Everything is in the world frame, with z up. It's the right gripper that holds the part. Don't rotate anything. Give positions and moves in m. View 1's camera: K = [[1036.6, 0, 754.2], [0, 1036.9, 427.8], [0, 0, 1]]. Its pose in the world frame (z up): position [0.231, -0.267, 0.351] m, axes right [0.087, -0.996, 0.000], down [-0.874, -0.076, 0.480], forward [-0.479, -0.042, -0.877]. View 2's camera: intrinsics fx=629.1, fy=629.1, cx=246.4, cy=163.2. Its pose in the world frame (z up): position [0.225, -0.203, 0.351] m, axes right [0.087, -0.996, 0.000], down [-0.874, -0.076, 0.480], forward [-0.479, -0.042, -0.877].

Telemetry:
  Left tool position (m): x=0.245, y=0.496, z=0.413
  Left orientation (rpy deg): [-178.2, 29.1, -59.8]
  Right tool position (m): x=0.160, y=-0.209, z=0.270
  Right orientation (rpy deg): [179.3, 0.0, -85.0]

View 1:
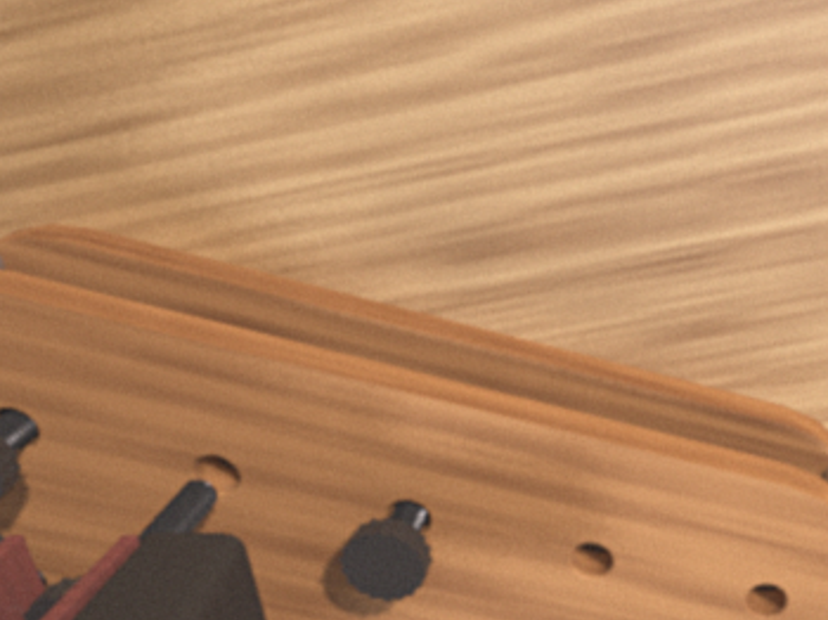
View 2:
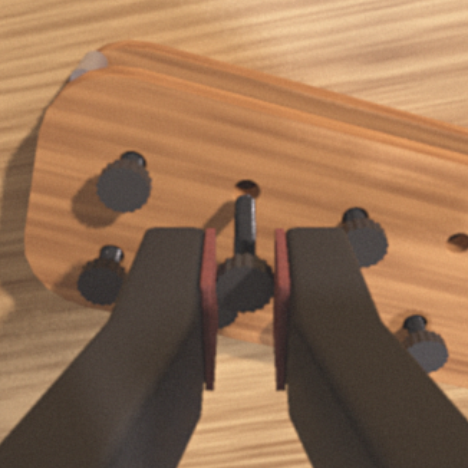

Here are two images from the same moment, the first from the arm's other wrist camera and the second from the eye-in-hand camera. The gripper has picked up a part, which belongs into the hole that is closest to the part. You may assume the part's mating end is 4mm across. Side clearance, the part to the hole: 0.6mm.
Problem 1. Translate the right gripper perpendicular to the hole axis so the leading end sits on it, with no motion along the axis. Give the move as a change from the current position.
x=0.000, y=0.000, z=0.000
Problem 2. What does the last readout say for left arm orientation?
[-178.2, 29.1, -59.8]
